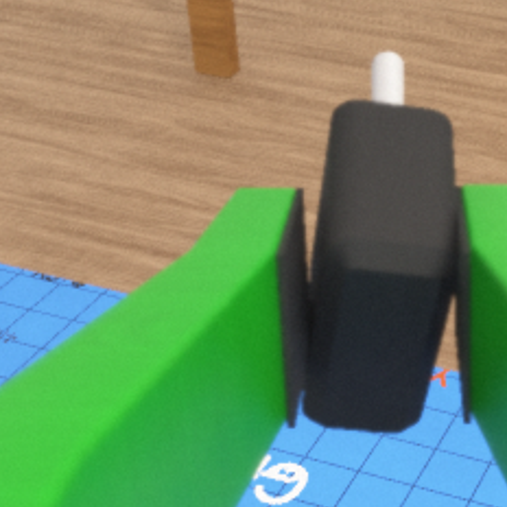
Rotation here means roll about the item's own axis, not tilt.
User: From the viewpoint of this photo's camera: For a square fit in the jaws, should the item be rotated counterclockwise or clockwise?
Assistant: counterclockwise
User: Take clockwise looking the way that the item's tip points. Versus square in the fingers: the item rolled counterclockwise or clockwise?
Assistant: clockwise
